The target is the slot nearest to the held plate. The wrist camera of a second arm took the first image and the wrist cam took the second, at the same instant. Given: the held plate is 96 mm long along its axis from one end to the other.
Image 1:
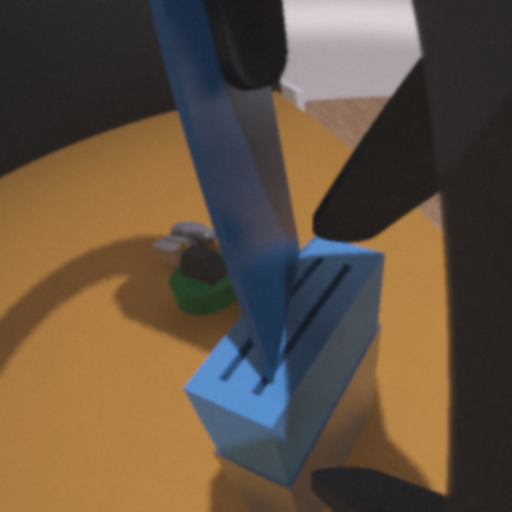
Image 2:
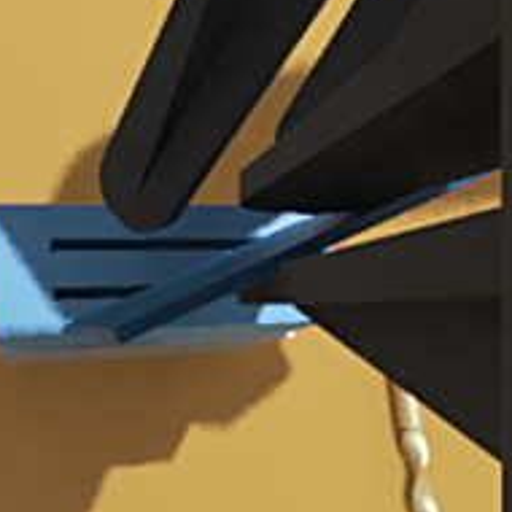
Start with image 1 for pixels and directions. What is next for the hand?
Tilt the held plate's back end 4.9° right and 2.7° closer to the camera, pivoting on its tip. Roll it 22.2° clockwise, as seen from its back end. Move the held plate 3.1 mm left and 1.1 mm farther from the camera. Then push it straight in.

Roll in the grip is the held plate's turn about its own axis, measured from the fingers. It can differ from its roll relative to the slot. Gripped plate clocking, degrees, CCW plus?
+24.9°

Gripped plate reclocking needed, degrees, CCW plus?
-24.9°

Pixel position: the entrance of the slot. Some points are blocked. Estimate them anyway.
[277, 309]

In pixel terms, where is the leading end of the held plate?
[286, 304]

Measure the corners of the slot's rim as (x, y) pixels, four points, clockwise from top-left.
[317, 257], [323, 258], [226, 380], [218, 377]

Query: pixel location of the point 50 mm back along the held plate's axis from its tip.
[251, 158]

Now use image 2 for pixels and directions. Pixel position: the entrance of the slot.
[188, 289]

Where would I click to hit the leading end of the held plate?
[185, 275]

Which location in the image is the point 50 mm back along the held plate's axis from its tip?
[245, 258]

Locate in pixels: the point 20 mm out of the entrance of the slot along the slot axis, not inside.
[206, 276]

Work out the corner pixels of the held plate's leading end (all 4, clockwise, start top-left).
[64, 324], [291, 223], [294, 231], [68, 332]

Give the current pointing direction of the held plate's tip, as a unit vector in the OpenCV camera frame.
[-0.35, 0.00, 0.94]

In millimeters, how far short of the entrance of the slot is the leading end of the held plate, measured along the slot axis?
2.4 mm

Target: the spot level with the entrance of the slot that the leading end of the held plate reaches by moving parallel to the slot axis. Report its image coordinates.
[184, 277]

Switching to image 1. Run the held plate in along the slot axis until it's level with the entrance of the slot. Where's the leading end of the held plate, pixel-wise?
[286, 310]
